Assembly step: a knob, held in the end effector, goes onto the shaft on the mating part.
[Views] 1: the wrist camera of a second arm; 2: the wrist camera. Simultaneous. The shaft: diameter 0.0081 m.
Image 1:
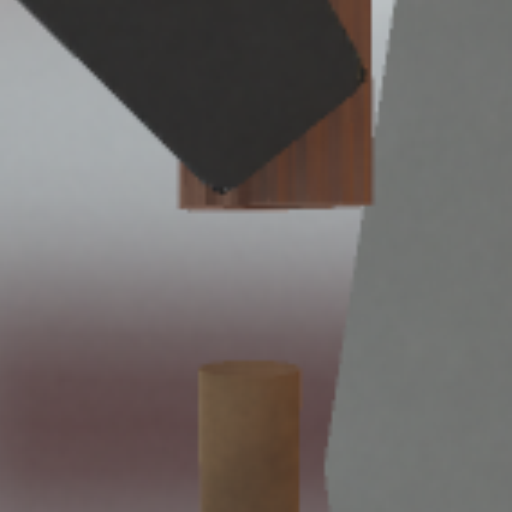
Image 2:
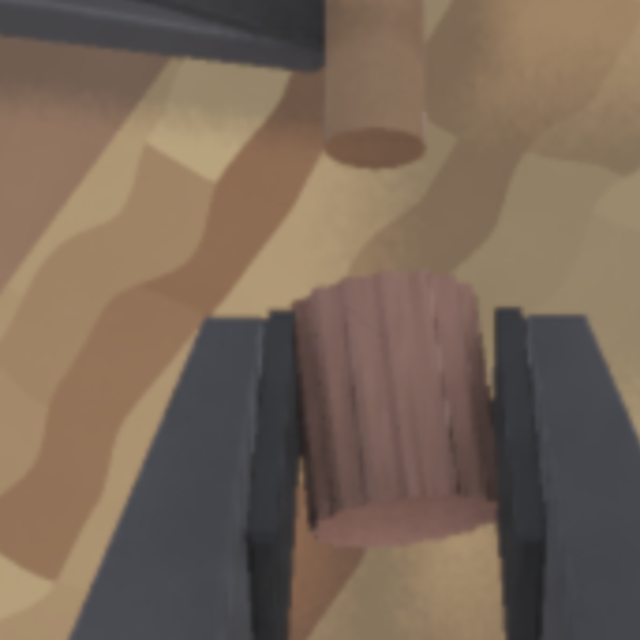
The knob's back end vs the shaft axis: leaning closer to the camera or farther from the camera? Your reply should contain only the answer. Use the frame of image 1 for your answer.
Farther

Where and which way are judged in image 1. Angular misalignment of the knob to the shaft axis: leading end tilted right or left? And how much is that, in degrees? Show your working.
Leading end at x=276, y=207
10 mm back along its center line: x=273, y=74
If it were straight, that would be at x=277, y=74
The difference has a component of 3.2 px left
At about 13.05 px/mm, that's 3.2 / 13.05 = 0.2 mm
Its back end leans asin(0.2 / 10) = 1° that way, so its leading end points right
So: Right, 1°

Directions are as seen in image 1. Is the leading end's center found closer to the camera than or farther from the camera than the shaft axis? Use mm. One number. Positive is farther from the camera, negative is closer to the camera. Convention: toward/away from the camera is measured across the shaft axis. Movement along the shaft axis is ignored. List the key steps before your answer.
Image 1: leading end at x=276, y=207, shaft at x=249, y=368
Image 2: leading end at x=381, y=306, shaft at x=375, y=149
Let g be the gap along the axis, d the offset away from image 1's camera, and s the offset to the right in image 1
s ≈ 2.1 mm
In image 1 it looks 12.5 mm out along the axis: 0.99 g + 0.16 d = 12.5
In image 2 it looks 0.4 mm across the axis (right is positive): 1.0 d = 0.4
Solving: g = 12.6 mm, d = 0.4 mm
So: 0.4
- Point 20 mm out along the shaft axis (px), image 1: x=249, y=108
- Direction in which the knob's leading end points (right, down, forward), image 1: [0.02, 0.99, 0.16]
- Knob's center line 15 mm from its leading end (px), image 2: x=404, y=489
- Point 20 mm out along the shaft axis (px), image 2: x=375, y=389
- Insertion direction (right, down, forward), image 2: [-0.01, -0.95, 0.30]
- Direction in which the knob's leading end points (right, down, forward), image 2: [-0.12, -0.94, 0.32]
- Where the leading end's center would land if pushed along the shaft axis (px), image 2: x=380, y=159
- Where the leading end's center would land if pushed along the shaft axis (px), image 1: x=275, y=367
